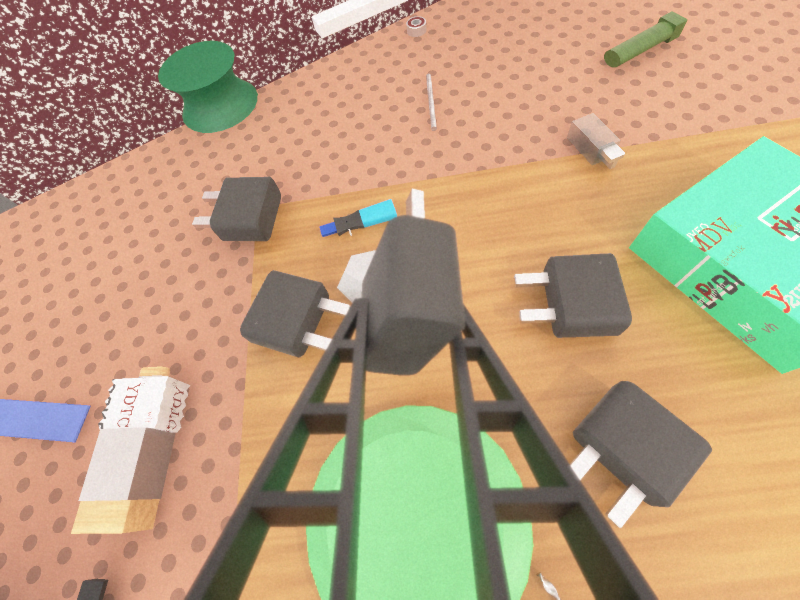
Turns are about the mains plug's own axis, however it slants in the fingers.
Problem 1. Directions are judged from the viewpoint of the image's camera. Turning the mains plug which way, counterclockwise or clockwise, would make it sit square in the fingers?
counterclockwise
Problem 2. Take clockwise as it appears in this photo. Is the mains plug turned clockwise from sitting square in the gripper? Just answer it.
yes
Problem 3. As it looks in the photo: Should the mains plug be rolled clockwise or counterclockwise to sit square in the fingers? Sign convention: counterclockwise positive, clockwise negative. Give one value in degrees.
17.7
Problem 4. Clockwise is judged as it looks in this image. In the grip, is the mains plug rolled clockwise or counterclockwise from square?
clockwise
